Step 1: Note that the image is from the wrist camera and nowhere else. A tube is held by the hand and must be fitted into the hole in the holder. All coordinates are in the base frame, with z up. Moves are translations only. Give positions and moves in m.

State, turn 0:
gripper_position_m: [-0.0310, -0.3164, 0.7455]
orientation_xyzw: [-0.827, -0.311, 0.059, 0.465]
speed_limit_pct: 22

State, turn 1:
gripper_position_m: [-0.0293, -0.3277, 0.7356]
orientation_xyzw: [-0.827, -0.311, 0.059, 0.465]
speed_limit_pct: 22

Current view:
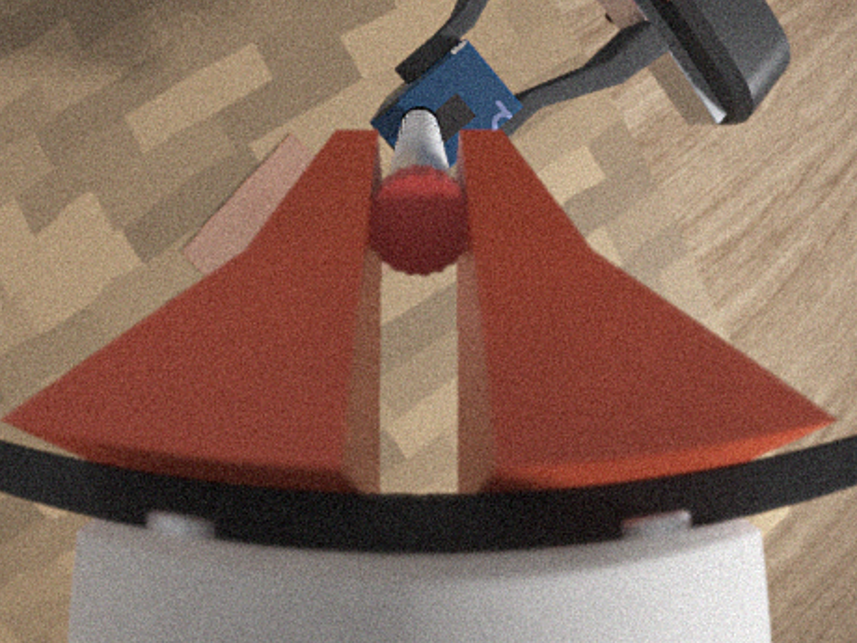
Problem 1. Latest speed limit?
22%
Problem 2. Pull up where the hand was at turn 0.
[-0.0310, -0.3164, 0.7455]
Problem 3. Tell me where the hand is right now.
[-0.0293, -0.3277, 0.7356]
